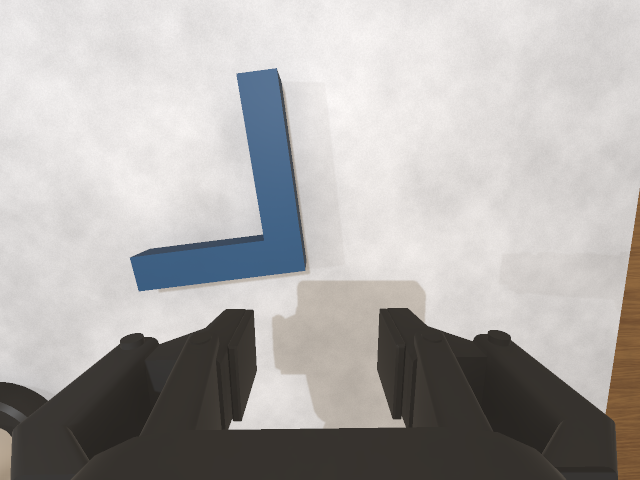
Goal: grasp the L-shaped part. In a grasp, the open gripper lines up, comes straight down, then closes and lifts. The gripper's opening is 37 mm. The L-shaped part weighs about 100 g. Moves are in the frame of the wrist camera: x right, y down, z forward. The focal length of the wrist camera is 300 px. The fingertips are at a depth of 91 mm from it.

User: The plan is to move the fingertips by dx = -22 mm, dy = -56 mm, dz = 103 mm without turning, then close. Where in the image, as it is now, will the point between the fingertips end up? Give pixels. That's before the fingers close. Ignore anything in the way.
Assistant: (284, 200)

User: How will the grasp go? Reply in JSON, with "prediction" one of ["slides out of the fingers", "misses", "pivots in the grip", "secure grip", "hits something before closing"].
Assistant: {"prediction": "secure grip"}
